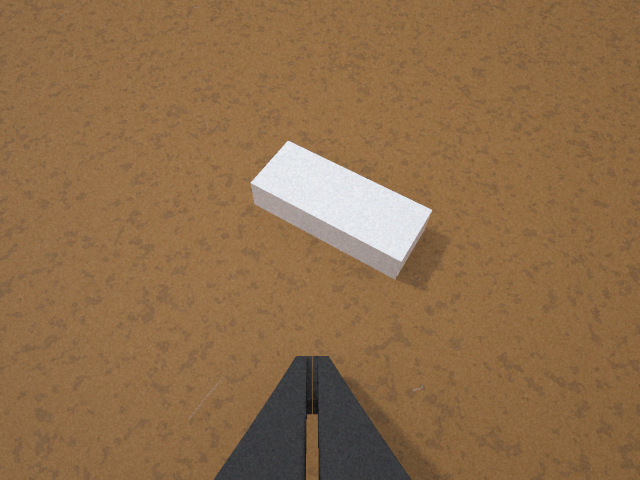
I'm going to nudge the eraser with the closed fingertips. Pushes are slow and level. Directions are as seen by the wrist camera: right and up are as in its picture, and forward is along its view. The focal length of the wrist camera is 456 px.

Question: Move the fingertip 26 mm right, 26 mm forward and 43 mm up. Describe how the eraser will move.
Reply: It slides, and turns counterclockwise by about 30° (seen from above).

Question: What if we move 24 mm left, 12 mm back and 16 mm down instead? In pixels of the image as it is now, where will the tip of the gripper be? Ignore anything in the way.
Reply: (215, 439)
